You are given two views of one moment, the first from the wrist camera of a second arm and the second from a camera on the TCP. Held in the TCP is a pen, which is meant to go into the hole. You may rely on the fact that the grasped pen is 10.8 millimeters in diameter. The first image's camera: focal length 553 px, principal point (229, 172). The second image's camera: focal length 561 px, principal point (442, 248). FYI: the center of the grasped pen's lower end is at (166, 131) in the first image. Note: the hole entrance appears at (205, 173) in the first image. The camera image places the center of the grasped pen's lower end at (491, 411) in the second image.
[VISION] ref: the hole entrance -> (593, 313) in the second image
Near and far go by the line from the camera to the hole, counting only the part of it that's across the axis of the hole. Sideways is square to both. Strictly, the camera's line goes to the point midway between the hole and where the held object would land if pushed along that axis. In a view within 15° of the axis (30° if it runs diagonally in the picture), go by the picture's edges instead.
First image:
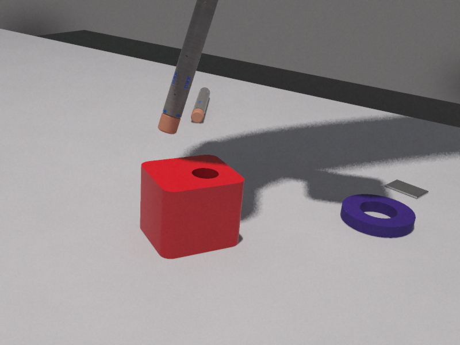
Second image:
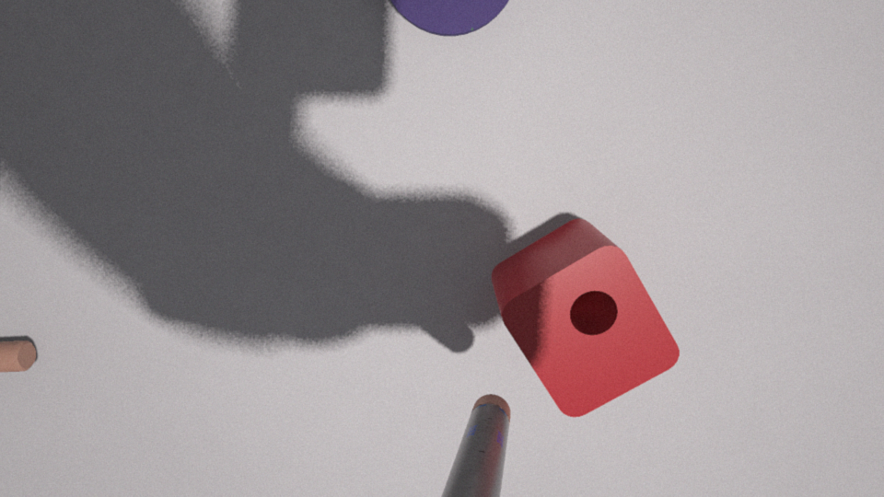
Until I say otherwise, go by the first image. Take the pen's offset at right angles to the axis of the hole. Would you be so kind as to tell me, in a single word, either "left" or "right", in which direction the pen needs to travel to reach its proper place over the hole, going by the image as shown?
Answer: right

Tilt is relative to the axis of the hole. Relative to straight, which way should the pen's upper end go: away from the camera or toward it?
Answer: Its upper end should go toward the camera.

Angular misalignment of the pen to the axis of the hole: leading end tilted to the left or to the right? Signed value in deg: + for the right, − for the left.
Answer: -15

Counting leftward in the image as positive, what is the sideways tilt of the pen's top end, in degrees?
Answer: -15°

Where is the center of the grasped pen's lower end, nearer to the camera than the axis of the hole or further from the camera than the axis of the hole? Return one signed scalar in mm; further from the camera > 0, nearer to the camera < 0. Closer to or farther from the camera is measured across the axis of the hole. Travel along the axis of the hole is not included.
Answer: 33.1
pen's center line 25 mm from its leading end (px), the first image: (179, 88)
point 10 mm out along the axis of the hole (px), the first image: (206, 155)
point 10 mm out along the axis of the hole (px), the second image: (603, 326)
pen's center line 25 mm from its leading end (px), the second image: (484, 444)
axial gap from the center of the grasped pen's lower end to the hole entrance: 10.0 mm
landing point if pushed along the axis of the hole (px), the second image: (489, 394)
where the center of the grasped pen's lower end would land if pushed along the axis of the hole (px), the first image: (165, 148)

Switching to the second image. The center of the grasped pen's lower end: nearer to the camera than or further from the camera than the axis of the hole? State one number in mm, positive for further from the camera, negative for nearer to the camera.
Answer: 13.3

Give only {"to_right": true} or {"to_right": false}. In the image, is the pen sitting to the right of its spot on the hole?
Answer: {"to_right": false}

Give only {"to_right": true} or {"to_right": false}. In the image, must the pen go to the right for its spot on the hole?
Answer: {"to_right": true}
